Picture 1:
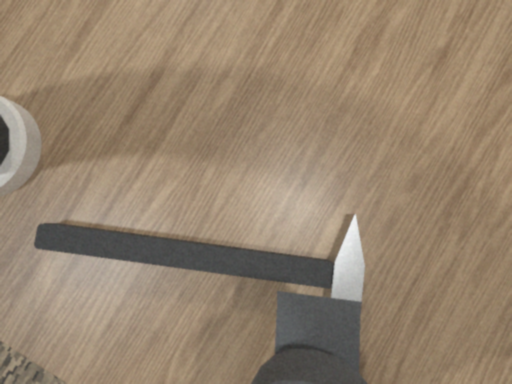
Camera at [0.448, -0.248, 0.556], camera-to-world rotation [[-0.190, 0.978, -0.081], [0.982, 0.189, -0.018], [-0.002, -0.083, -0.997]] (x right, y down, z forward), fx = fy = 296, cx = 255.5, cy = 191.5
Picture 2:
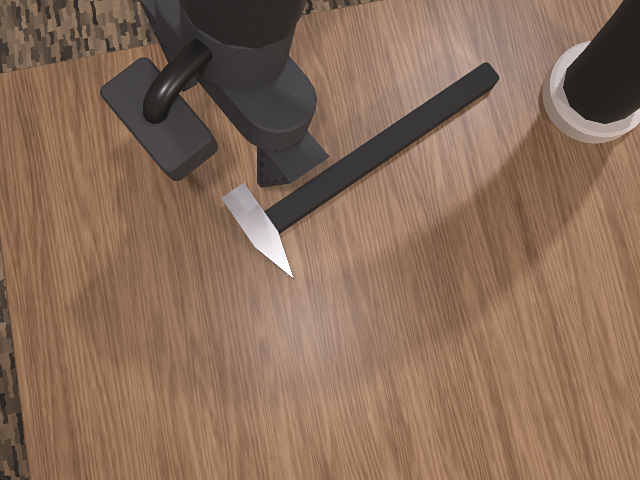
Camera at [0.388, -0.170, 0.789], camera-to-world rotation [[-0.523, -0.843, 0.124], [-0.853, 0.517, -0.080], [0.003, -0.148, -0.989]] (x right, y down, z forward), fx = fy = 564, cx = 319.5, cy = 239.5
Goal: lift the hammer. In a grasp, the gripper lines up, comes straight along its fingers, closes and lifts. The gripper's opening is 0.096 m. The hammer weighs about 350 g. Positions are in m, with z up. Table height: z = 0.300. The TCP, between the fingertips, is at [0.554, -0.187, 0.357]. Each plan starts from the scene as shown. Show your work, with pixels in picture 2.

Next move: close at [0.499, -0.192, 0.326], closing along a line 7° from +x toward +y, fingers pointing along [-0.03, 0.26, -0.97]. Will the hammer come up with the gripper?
Open fingertips: [236, 153] and [307, 240]
Their height above the table: 0.026 m
Way in: clear.
Between the pads: nothing. They close 0.007 m short of it.
Answer: No

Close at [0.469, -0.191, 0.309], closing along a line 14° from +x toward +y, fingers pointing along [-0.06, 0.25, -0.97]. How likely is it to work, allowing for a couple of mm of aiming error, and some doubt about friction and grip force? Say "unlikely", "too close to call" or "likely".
Open fingertips: [249, 192] and [329, 268]
Their height above the table: 0.009 m
Way in: a finger hits the hammer at [244, 183].
Answer: unlikely

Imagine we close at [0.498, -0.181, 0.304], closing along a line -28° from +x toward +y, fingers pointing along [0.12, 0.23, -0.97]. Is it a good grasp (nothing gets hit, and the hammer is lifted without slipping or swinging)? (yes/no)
Open fingertips: [260, 156] and [265, 264]
Their height above the table: 0.004 m
Way in: a finger hits the hammer at [278, 260].
Answer: no
